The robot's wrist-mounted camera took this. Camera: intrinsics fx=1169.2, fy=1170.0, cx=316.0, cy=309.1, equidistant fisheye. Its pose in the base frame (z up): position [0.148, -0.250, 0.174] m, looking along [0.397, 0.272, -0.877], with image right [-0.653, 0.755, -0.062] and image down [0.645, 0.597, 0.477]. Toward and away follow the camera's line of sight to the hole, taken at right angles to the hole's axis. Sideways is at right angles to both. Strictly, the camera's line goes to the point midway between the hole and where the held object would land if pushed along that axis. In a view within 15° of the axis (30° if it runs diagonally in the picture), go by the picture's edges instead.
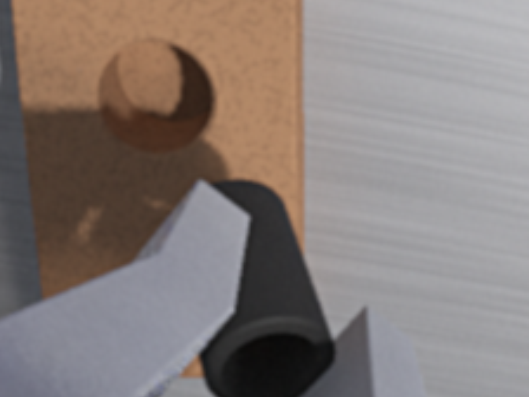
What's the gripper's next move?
Swing the held part's rear end 23° left and 9° towards the camera, pivoting on its tip. Move the held part 16.2 mm left and 2.7 mm towards the camera. Then guide it straight in.
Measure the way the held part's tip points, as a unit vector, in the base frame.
[-0.02, -0.42, -0.91]
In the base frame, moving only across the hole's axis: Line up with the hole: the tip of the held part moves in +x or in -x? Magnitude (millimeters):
1.9 mm +x
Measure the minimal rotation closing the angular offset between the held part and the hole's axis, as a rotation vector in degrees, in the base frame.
[25, -1, 0]
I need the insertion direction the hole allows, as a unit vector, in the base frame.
[0.00, 0.00, -1.00]
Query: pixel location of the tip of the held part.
(229, 226)
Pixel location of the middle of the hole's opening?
(153, 99)
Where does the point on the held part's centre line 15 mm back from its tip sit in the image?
(253, 308)
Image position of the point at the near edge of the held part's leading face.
(254, 180)
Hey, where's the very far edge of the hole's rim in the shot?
(132, 149)
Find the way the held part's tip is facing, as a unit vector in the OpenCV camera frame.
[-0.24, -0.70, 0.67]
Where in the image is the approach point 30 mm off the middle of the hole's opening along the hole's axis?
(107, 178)
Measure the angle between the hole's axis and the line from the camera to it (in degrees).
21
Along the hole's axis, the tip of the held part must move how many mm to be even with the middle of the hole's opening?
22.8 mm
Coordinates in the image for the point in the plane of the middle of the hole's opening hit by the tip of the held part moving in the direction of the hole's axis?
(249, 161)
